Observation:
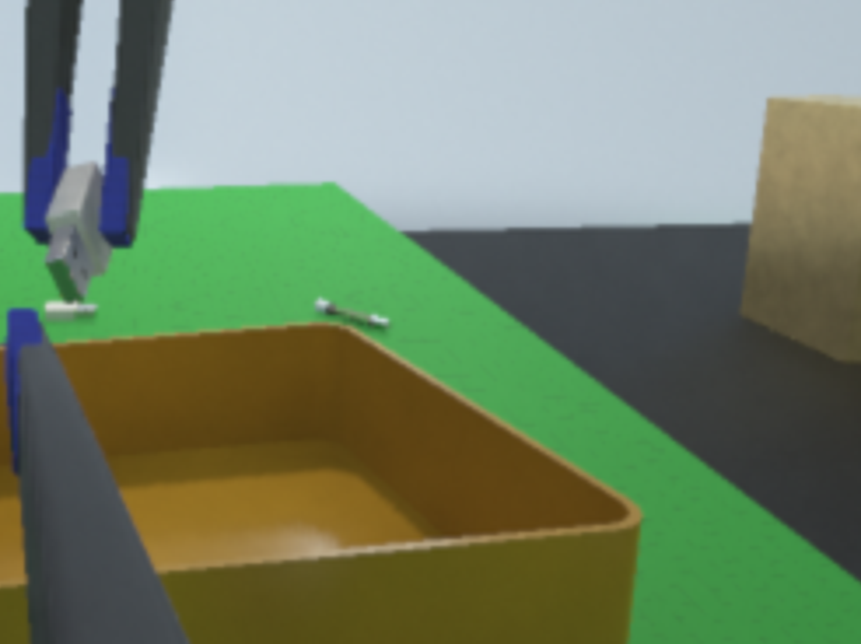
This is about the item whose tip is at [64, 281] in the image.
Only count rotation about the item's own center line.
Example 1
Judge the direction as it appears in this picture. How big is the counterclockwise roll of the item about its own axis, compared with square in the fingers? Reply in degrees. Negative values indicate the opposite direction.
16

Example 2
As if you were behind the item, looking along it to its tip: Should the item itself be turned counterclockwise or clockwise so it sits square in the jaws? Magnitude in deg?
Counterclockwise, 16 deg

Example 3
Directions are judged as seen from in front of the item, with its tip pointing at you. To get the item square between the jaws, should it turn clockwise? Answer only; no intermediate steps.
Yes

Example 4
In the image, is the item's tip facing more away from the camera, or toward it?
Toward
